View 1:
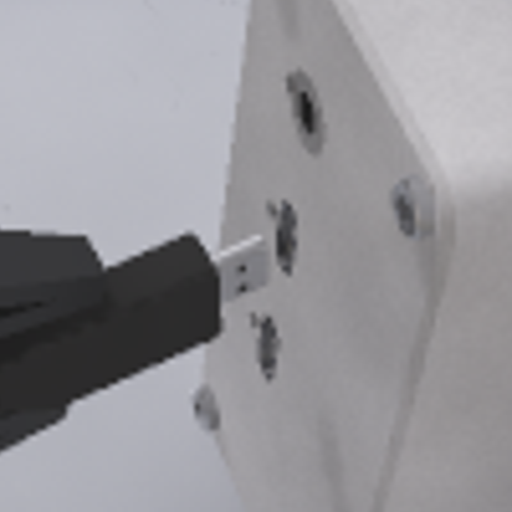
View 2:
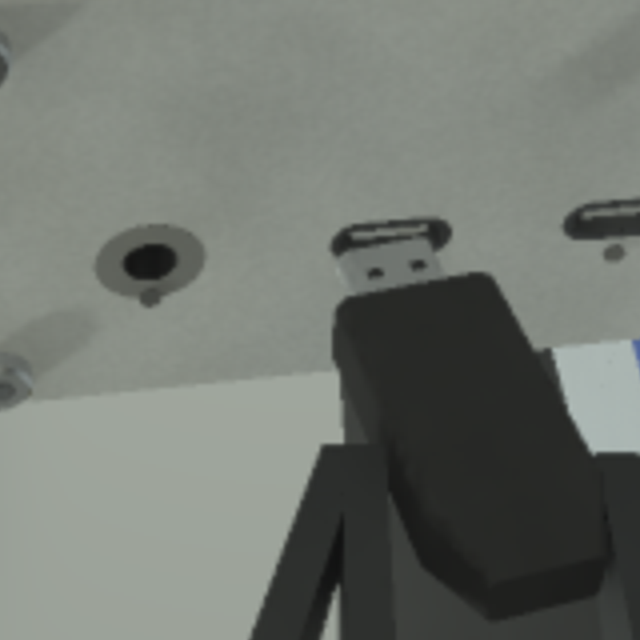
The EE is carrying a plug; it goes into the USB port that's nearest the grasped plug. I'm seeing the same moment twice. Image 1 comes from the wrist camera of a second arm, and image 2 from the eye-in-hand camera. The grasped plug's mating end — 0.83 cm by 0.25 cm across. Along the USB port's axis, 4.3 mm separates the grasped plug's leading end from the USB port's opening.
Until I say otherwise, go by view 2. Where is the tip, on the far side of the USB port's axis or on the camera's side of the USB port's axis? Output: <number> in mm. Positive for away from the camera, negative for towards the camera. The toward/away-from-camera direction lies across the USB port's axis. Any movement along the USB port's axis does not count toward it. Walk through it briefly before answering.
View 2: tip at (382, 253), USB port at (391, 239)
View 1: tip at (263, 259), USB port at (286, 238)
Let g be the gap along the axis, d the offset away from view 2's camera, and s the offset to the right in view 2
s ≈ -1.0 mm
In view 2 it looks 0.9 mm out along the axis: 0.78 g + 0.63 d = 0.9
In view 1 it looks 1.7 mm across the axis (down is positive): -0.63 d + 0.77 s = 1.7
Solving: g = 4.3 mm, d = -3.9 mm
Answer: -3.9

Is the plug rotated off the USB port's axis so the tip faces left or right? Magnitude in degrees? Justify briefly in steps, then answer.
Tip at (382, 253)
30 mm back along its center line: (524, 544)
If it were straight, that would be at (465, 589)
The difference has a component of 68.0 px right
At about 14.43 px/mm, that's 68.0 / 14.43 = 4.7 mm
Its back end leans asin(4.7 / 30) = 9° that way, so its tip points left
Answer: Left, 9°

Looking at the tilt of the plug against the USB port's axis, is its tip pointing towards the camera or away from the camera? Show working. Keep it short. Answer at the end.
If it were straight, the plug would be seen about 51° from end-on
It's seen about 46° from end-on
Its back end leans 51 - 46 = 5° towards the camera, so its tip points away from the camera
Answer: Away

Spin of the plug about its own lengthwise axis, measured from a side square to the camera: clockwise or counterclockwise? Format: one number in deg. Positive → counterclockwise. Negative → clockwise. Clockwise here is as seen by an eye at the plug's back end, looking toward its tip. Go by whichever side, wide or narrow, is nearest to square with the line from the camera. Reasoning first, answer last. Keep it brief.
Across its tip, its midline runs from (335, 262) to (428, 245)
Square to the camera, that would run from (338, 276) to (426, 231)
So it's rolled about 23° clockwise
Answer: -23

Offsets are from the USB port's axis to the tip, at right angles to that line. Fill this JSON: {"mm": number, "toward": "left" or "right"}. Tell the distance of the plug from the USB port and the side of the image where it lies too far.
{"mm": 1.0, "toward": "left"}

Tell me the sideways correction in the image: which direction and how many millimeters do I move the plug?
Right, 1.0 mm

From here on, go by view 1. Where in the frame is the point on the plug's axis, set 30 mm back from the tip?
(19, 367)

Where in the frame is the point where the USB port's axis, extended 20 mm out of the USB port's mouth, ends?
(119, 276)

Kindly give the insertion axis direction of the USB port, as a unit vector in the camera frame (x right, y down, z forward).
[0.94, -0.21, 0.27]

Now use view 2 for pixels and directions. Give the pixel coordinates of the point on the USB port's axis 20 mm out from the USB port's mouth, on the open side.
(442, 439)

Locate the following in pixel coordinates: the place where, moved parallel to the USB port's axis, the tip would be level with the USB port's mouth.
(372, 213)

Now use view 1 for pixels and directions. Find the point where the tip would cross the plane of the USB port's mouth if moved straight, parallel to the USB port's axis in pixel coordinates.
(299, 250)
